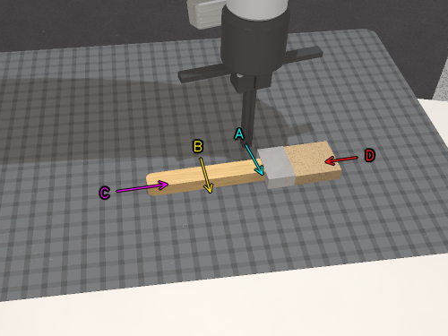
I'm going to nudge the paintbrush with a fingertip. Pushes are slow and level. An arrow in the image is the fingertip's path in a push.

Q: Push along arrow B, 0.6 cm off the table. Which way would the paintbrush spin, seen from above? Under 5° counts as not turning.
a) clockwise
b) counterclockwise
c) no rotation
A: b
